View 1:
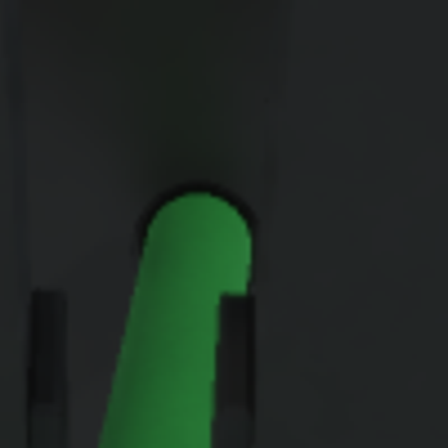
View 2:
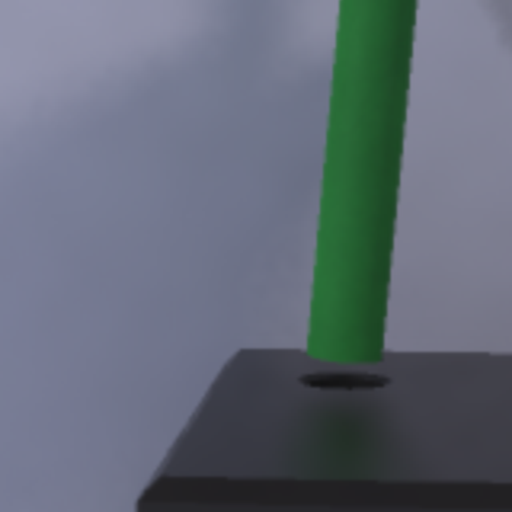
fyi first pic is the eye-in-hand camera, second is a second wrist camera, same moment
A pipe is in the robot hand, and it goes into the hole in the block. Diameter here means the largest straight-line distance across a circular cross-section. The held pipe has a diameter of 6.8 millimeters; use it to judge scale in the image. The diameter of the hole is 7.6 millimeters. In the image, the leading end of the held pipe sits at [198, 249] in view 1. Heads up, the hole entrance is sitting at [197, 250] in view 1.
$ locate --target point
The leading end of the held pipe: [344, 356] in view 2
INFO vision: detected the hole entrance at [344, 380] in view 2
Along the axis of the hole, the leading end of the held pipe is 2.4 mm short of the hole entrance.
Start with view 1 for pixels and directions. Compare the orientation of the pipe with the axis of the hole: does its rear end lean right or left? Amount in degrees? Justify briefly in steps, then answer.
Tip at [198, 249]
20 mm back along its center line: [174, 380]
If it were straight, that would be at [201, 382]
The difference has a component of 27.4 px left
At about 17.14 px/mm, that's 27.4 / 17.14 = 1.6 mm
Its rear end leans asin(1.6 / 20) = 5° that way, so its tip points right
Answer: left, 5 degrees

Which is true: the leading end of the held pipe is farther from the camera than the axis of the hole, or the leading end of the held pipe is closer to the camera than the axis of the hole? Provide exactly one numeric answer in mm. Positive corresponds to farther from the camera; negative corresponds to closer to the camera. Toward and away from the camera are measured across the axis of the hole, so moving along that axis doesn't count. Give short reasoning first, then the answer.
View 1: tip at [198, 249], hole at [197, 250]
View 2: tip at [344, 356], hole at [344, 380]
Let g be the gap along the axis, d the offset away from view 1's camera, and s the offset to the right in view 1
s ≈ 0.1 mm
In view 1 it looks -0.1 mm out along the axis: 0.35 g + 0.94 d = -0.1
In view 2 it looks 2.2 mm out along the axis: 0.98 g + 0.18 d - 0.01 s = 2.2
Solving: g = 2.4 mm, d = -1.0 mm
Answer: -1.0

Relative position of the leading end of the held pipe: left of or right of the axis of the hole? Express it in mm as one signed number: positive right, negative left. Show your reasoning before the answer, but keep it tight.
Tip at [198, 249], hole at [197, 250]
Gap along the axis ≈ 2.4 mm
Pushed straight in, it lands at [198, 235]
Its miss has a component of 1.3 px right
Scale that way ≈ 15.38 px/mm
Offset = 1.3 / 15.38 = 0.1 mm
Answer: +0.1
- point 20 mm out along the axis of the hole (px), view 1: [200, 381]
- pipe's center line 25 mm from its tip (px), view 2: [371, 77]
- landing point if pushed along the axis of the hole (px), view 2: [343, 382]

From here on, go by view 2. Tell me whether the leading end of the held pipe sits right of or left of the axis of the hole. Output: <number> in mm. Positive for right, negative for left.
-0.1
